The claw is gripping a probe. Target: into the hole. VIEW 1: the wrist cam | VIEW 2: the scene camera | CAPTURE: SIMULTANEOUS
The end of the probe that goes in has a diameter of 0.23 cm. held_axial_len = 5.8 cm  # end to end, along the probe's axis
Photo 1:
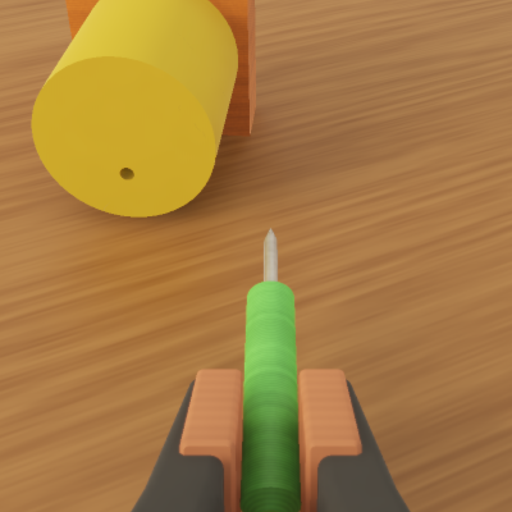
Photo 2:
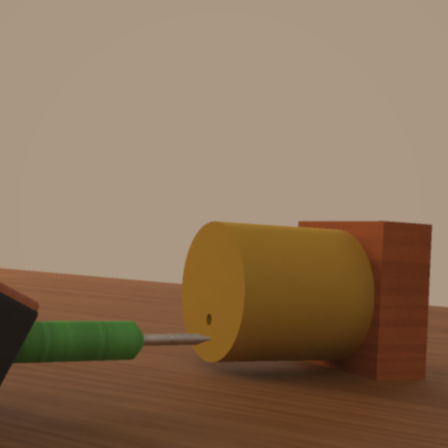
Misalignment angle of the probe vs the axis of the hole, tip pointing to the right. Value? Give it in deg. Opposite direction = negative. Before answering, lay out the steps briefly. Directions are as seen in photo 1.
Tip at [270, 229]
50 mm back along its center line: [270, 466]
If it were straight, that would be at [238, 465]
The difference has a component of 30.7 px to the right
At about 7.71 px/mm, that's 30.7 / 7.71 = 4.0 mm
Its rear end leans asin(4.0 / 50) = 5° that way, so its tip points to the left
Answer: -5
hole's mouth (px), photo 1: [127, 173]
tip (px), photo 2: [210, 338]
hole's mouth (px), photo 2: [209, 319]
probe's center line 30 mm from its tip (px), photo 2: [74, 341]
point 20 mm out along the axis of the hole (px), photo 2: [132, 319]
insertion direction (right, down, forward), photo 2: [0.89, 0.07, 0.45]
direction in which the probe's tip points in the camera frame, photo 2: [0.85, 0.06, 0.52]
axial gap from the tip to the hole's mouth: 13.7 mm
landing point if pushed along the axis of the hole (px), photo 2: [267, 338]
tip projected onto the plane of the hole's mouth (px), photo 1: [276, 185]

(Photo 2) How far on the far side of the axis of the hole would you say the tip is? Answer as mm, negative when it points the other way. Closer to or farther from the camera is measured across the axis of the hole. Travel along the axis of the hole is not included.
-28.4

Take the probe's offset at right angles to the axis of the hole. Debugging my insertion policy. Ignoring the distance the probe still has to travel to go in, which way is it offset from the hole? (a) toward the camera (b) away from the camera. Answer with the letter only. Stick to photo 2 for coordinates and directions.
a
